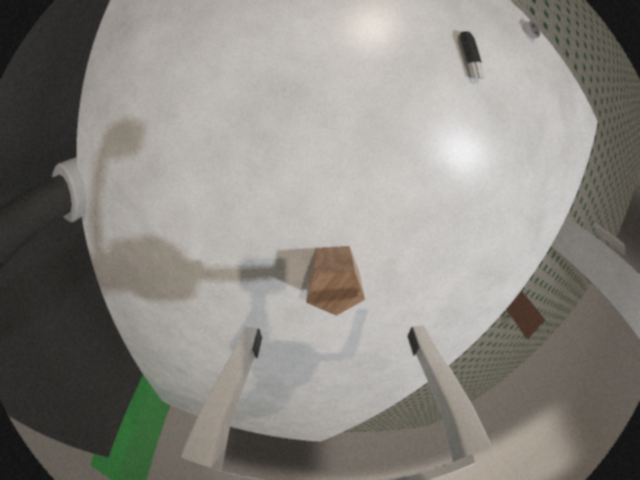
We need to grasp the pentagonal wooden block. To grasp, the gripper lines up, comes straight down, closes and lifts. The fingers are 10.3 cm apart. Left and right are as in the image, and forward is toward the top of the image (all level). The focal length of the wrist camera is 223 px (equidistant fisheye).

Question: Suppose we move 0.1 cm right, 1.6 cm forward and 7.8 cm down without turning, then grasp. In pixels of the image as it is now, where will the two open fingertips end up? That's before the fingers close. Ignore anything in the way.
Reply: [278, 254] and [389, 254]

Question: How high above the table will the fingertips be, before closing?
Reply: 1.4 cm

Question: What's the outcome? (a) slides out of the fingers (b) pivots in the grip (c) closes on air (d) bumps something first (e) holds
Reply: e

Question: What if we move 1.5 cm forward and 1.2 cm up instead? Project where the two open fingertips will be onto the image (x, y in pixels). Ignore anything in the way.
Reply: [253, 332] and [419, 330]

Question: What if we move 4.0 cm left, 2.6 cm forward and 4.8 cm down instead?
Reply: [222, 262] and [350, 264]

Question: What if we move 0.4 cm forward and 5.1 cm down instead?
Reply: [272, 283] and [393, 282]

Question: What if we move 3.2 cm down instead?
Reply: [269, 301] and [398, 301]
